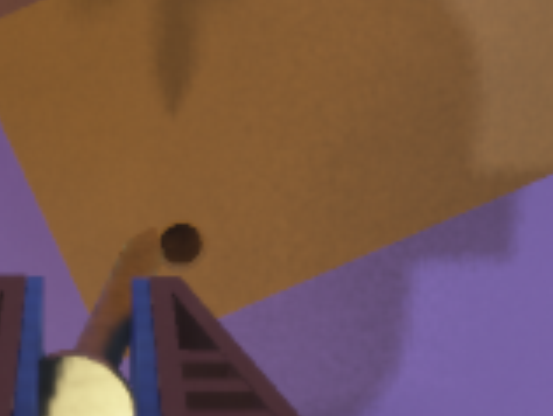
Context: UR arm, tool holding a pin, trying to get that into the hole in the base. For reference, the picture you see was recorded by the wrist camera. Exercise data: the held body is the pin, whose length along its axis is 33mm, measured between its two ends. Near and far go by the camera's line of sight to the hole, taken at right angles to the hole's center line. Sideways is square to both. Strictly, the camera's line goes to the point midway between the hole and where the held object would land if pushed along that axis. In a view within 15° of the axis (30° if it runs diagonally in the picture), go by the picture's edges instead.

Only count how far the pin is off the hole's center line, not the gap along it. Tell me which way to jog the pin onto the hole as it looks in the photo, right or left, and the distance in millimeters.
Right, 1.8 millimeters
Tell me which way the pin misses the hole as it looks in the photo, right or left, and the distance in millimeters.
Left, 1.8 millimeters
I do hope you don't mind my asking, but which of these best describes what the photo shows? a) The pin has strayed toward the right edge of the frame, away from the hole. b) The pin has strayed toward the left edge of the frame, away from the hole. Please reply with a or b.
b
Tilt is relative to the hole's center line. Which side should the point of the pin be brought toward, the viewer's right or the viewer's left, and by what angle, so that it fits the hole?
The viewer's left, 19°
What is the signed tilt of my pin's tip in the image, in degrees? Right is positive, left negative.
19°
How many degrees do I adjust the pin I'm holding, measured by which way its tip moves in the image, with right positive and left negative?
-19°
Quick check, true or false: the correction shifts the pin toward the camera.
False
